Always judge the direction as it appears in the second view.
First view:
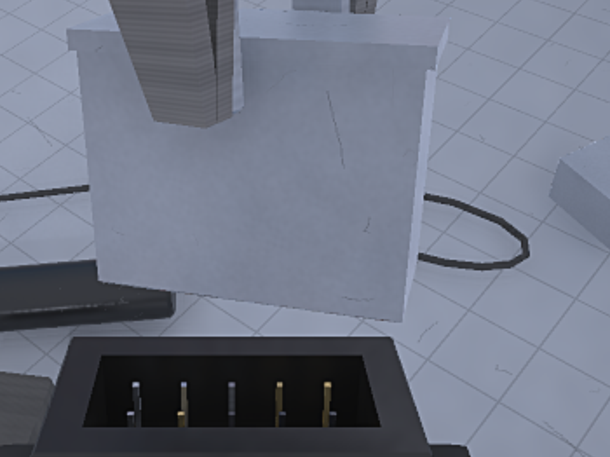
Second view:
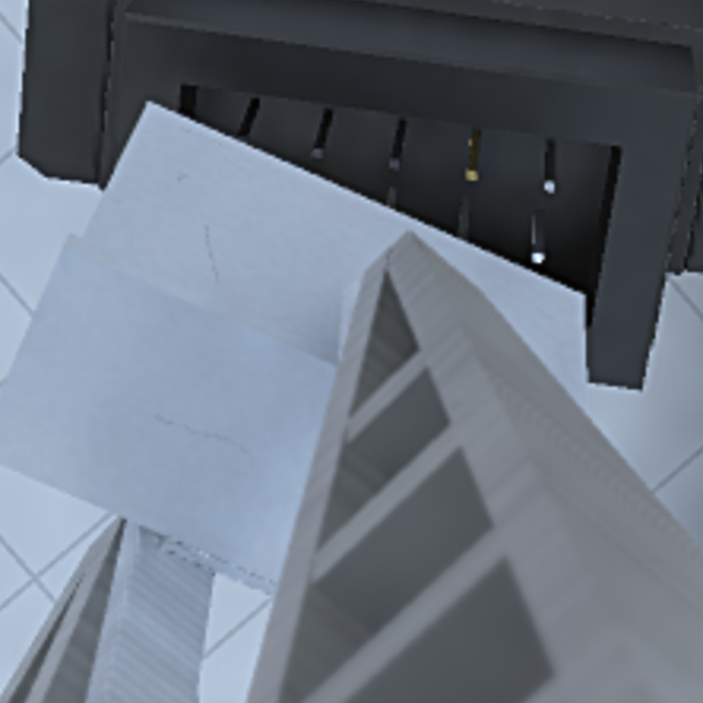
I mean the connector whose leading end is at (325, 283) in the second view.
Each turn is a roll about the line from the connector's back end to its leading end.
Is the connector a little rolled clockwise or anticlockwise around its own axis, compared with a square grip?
Anticlockwise

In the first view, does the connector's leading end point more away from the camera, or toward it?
Away
